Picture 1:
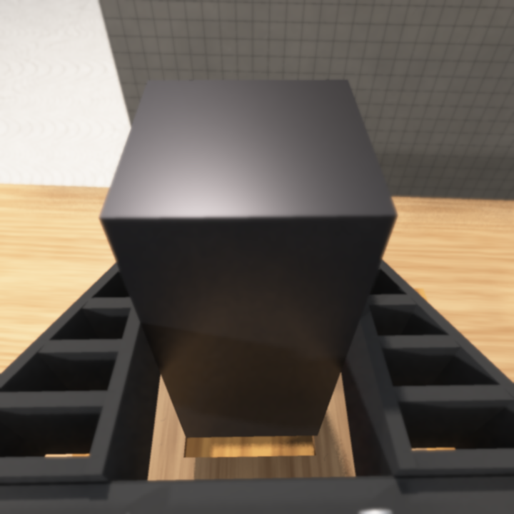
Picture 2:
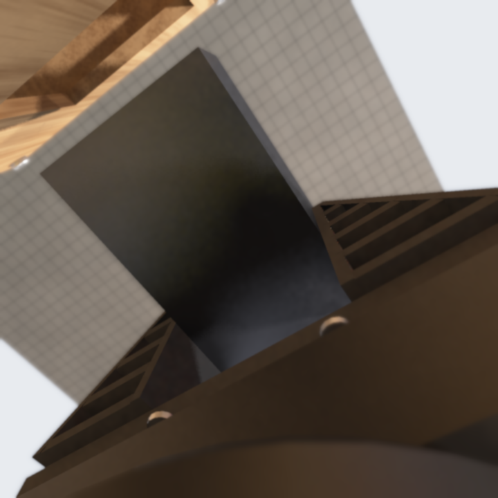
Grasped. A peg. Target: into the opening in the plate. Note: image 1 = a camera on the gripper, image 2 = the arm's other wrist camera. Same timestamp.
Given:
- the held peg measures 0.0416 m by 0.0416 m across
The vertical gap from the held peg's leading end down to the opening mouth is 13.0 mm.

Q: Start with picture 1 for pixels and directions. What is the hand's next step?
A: It's lined up and straight, so slide it straight in.
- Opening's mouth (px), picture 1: [249, 392]
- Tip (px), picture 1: [251, 374]
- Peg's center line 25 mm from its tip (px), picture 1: [250, 338]
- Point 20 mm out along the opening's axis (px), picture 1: [249, 367]
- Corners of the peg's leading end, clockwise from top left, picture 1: [196, 324], [304, 322], [317, 435], [185, 437]
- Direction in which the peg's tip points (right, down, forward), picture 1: [-0.01, 0.66, 0.75]
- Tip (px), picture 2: [140, 105]
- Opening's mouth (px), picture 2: [105, 54]
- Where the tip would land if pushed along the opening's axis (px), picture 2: [103, 56]
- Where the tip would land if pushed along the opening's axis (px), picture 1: [251, 389]
